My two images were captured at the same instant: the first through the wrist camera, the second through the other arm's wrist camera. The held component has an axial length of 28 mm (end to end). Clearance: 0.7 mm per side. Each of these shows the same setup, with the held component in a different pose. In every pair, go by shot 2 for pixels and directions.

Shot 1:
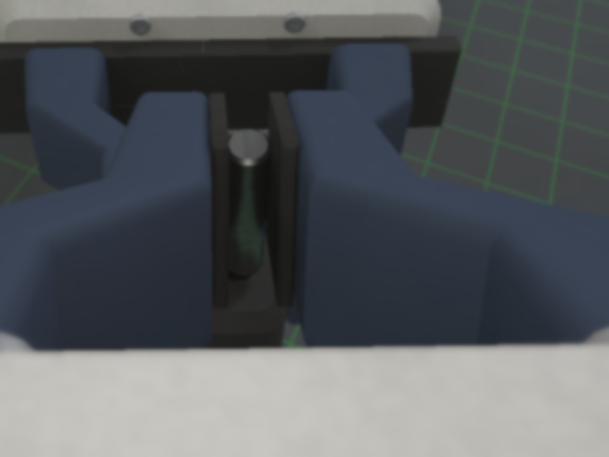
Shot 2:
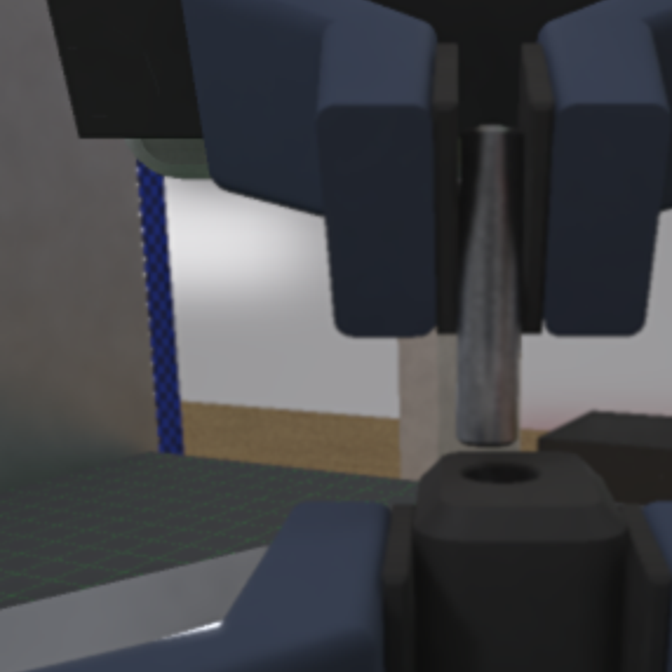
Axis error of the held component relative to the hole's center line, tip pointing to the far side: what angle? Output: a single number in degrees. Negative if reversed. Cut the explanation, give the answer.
-2.3
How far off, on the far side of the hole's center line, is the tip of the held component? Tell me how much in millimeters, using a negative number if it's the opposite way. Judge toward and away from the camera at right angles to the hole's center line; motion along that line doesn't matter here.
1.6
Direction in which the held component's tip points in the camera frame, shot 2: [-0.01, 0.98, 0.22]
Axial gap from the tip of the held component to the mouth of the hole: 2.5 mm

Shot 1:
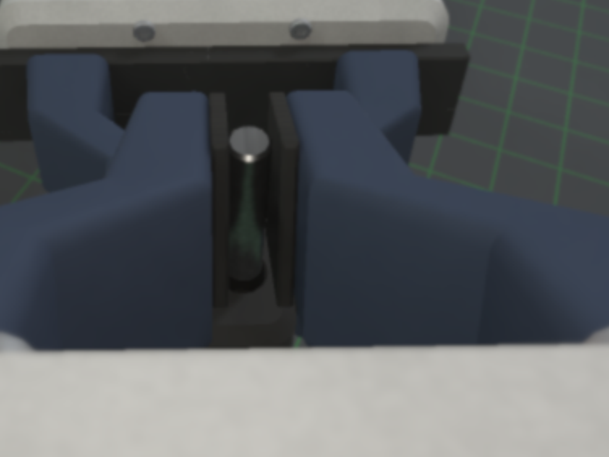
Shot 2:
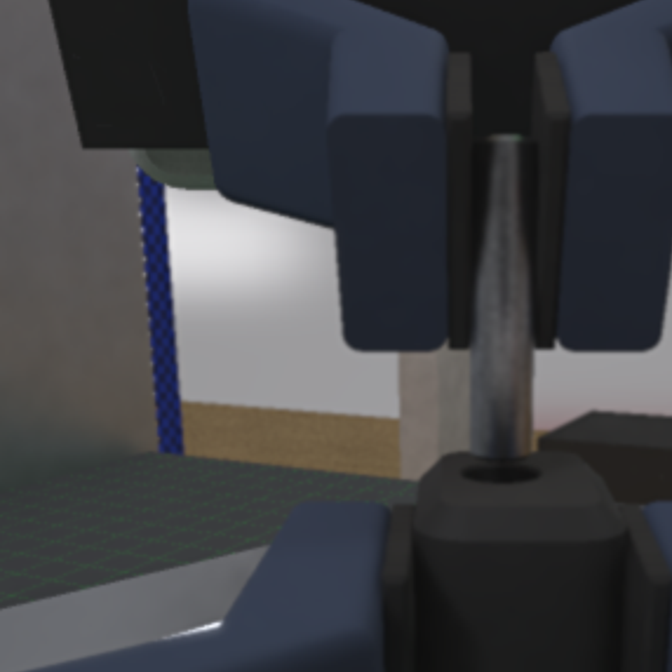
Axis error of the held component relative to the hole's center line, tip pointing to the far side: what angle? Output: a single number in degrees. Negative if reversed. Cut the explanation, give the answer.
0.0
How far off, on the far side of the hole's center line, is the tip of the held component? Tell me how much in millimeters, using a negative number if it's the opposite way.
0.0
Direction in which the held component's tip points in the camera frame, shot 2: [0.00, 0.97, 0.26]
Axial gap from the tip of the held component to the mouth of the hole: 1.6 mm

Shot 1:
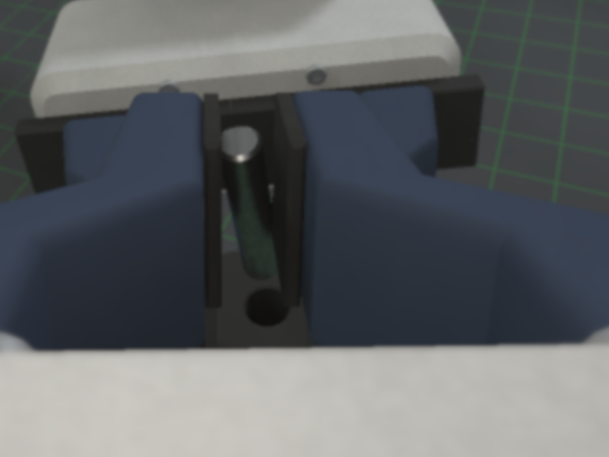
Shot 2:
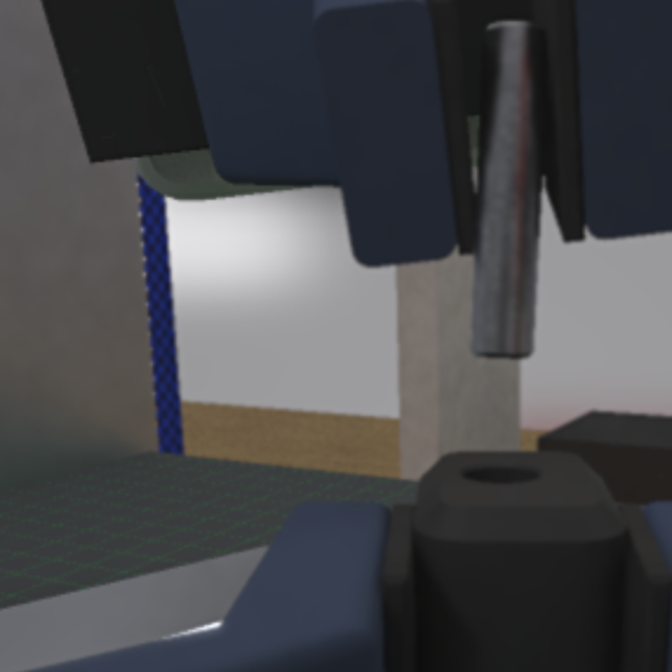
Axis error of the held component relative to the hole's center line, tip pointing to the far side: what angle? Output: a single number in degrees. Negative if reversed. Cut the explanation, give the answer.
-4.9
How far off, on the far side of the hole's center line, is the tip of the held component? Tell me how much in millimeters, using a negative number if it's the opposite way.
0.2
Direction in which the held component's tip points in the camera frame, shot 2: [-0.04, 0.98, 0.17]
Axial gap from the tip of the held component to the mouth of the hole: 10.8 mm

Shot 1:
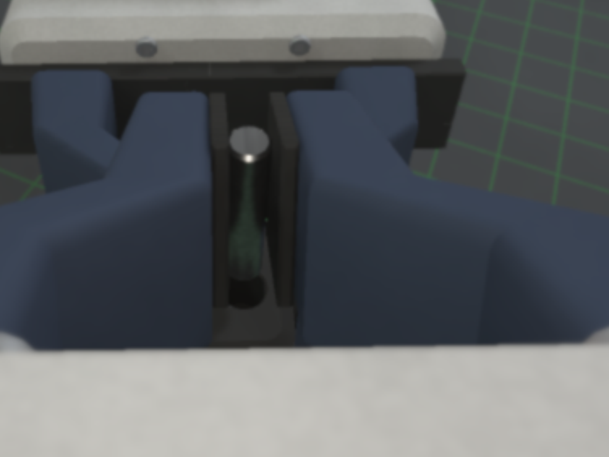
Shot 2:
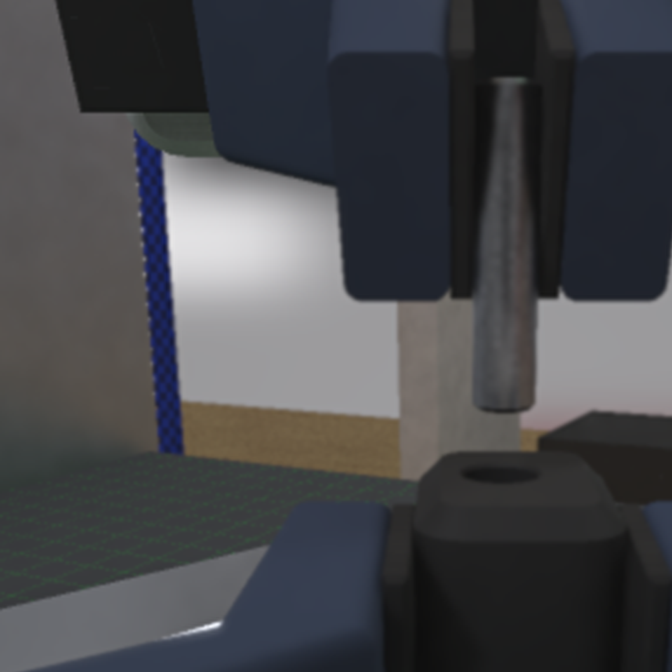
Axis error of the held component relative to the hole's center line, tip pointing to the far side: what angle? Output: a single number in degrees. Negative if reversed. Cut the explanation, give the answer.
0.0
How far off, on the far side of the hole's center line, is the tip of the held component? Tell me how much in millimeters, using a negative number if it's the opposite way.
-0.1
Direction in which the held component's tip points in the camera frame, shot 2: [0.00, 0.97, 0.26]
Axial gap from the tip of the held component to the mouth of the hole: 6.2 mm

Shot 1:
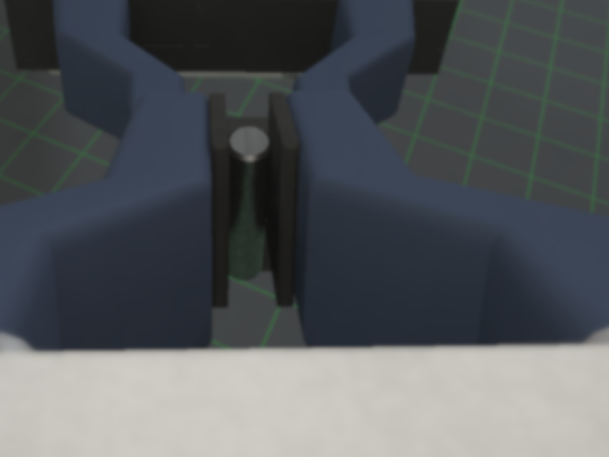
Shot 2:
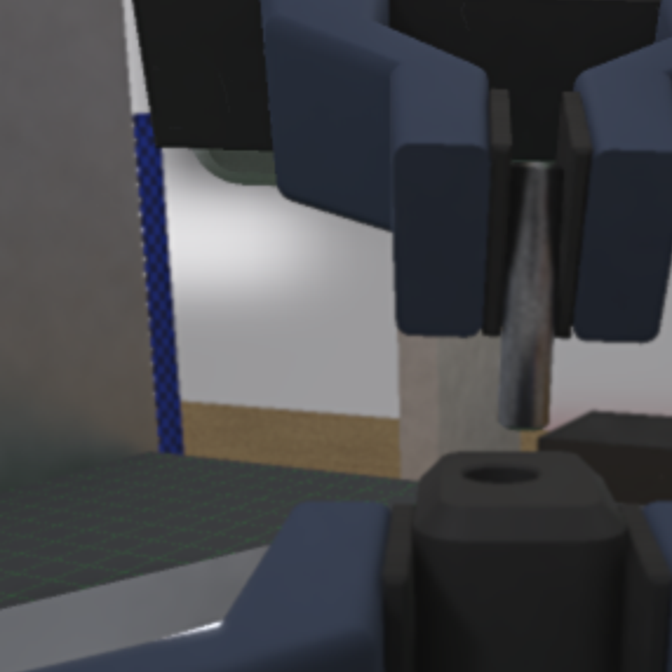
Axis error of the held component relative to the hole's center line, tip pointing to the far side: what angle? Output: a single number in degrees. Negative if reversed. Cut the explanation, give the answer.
0.8
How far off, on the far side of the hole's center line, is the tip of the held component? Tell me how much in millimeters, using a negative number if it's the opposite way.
20.1
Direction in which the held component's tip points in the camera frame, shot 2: [-0.03, 0.96, 0.27]
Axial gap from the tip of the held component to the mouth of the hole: 0.2 mm
